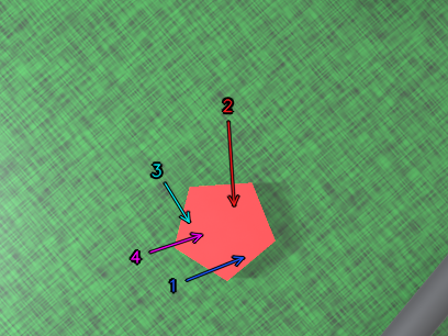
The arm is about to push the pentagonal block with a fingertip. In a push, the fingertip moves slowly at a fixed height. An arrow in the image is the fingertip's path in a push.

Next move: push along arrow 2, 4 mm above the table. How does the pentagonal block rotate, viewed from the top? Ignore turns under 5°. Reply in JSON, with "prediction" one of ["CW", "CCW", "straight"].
{"prediction": "CW"}
